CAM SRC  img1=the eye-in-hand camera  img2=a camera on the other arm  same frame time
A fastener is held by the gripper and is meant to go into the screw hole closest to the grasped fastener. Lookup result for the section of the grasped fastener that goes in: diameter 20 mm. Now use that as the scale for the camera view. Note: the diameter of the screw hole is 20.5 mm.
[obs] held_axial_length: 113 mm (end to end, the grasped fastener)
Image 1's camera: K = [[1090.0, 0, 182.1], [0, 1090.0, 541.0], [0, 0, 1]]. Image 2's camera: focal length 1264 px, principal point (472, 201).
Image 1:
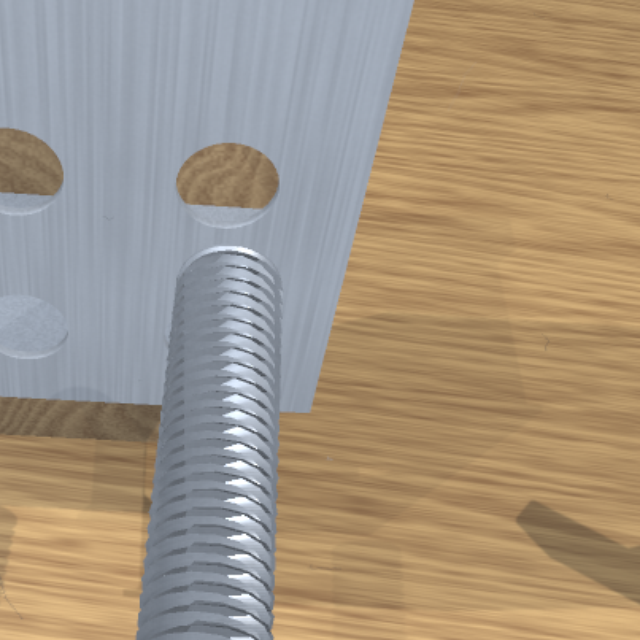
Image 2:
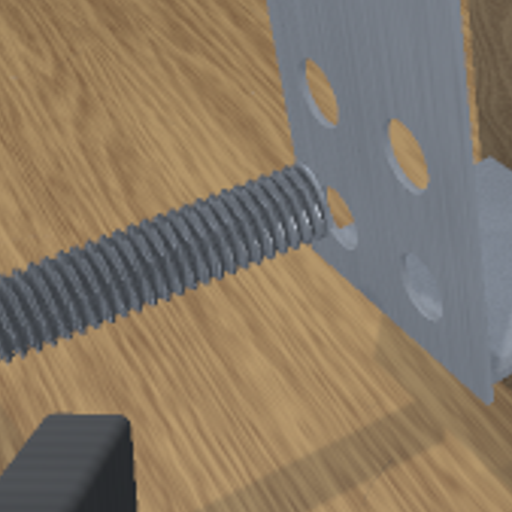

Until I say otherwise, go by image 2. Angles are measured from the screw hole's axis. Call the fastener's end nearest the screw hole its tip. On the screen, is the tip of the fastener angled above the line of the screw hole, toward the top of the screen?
No
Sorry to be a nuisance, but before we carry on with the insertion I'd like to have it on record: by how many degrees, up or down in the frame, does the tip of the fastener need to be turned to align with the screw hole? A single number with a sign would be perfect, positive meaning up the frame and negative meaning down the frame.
+3°
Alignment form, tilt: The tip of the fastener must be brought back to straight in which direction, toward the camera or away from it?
The tip must be brought back 2° away from the camera.
